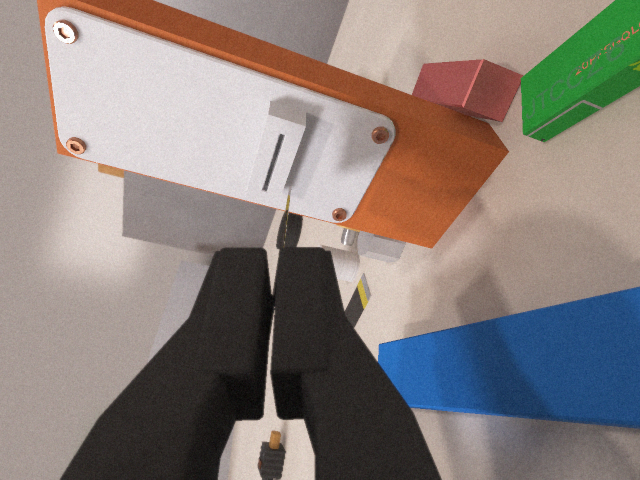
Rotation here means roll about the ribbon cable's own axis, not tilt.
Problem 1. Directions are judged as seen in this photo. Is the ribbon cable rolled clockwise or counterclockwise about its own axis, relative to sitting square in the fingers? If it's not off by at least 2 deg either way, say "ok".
clockwise
